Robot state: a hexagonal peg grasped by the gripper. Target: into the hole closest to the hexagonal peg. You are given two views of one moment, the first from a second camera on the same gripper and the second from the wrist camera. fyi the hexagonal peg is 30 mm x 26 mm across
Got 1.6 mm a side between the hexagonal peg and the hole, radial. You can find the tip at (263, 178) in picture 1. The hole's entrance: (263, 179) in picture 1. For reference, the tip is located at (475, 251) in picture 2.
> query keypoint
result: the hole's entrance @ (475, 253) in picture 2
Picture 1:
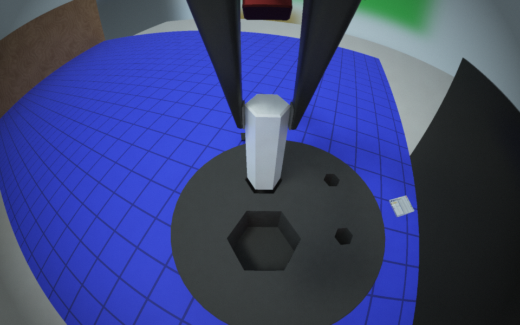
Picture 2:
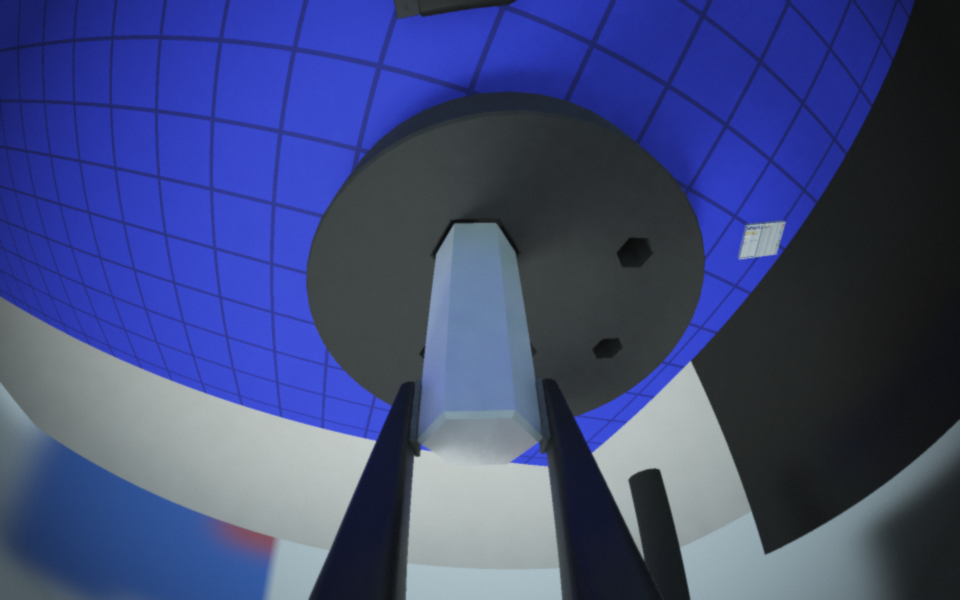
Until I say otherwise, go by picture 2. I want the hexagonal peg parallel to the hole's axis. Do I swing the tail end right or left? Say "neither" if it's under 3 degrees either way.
neither

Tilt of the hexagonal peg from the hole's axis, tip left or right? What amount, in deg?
0 degrees
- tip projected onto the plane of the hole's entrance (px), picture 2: (475, 251)
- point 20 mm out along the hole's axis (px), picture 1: (264, 165)
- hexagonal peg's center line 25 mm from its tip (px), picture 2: (476, 293)
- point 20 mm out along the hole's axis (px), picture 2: (476, 285)
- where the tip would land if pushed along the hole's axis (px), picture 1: (263, 178)
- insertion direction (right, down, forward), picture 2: [-0.02, -0.65, 0.76]
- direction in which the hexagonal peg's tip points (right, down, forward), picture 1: [-0.02, 0.65, 0.76]
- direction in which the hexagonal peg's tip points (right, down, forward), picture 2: [-0.02, -0.65, 0.76]
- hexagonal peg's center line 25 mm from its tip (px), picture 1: (264, 160)

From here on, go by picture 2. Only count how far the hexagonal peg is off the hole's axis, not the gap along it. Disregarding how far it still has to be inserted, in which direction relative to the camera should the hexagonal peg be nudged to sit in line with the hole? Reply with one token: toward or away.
away

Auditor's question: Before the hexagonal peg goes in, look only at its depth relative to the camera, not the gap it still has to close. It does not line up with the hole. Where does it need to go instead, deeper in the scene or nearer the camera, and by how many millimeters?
Deeper in the scene, 1.2 mm
